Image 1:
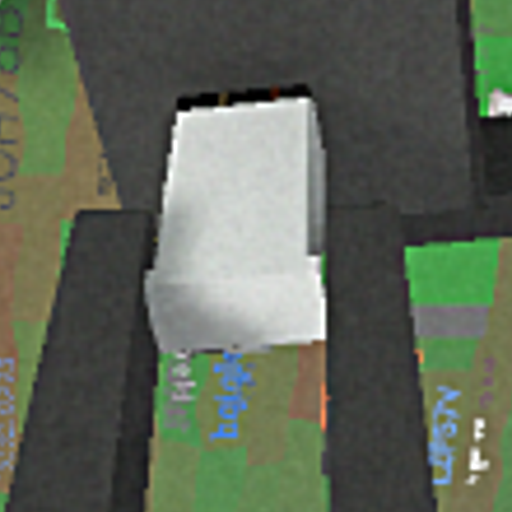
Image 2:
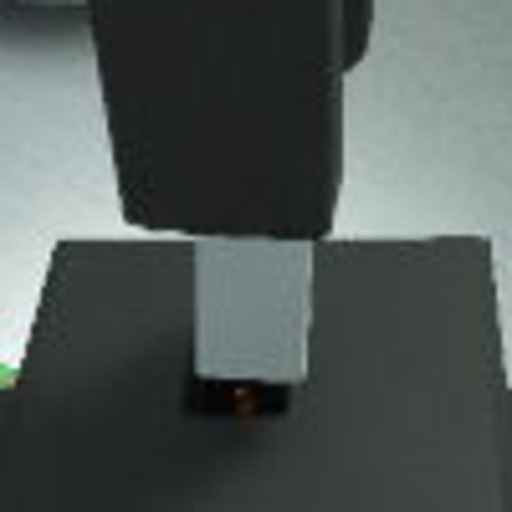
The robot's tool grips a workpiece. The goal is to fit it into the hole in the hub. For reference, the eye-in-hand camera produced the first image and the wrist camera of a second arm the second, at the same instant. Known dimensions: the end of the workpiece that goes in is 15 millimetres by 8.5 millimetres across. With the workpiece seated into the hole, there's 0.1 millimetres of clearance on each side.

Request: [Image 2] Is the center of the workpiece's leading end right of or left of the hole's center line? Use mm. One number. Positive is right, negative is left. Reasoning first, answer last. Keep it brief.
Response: Tip at (255, 320), hole at (240, 355)
Gap along the axis ≈ 4.5 mm
Pushed straight in, it lands at (258, 361)
Its miss has a component of 17.9 px right
Scale that way ≈ 11.94 px/mm
Offset = 17.9 / 11.94 = 1.5 mm
Answer: 1.5

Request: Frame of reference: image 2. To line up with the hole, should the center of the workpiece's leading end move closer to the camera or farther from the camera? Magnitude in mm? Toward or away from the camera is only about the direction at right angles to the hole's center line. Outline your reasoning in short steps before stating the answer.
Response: Image 2: tip at (255, 320), hole at (240, 355)
Image 1: tip at (250, 134), hole at (247, 119)
Let g be the gap along the axis, d the offset away from image 2's camera, and s the offset to the right in image 2
s ≈ 1.5 mm
In image 2 it looks 2.8 mm out along the axis: 0.75 g + 0.66 d - 0.01 s = 2.8
In image 1 it looks 0.4 mm across the axis (right is positive): -0.95 d - 0.32 s = 0.4
Solving: g = 4.6 mm, d = -0.9 mm
Answer: 0.9 mm farther

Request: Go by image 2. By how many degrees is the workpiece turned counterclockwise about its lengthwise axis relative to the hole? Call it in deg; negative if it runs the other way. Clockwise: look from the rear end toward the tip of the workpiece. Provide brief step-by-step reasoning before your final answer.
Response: Across its tip, its midline runs from (203, 317) to (307, 322)
Matched to the hole, that would run from (203, 316) to (307, 323)
So it's rolled about 1° counterclockwise
Answer: 1
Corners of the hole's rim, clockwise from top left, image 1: (174, 96), (309, 83), (319, 141), (189, 153)
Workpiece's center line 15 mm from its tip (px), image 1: (243, 222)
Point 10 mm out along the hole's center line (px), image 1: (244, 179)
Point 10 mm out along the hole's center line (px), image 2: (231, 262)
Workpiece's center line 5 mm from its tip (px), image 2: (256, 272)
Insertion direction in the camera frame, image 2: [0.01, 0.89, 0.45]
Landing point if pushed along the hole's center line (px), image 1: (252, 108)
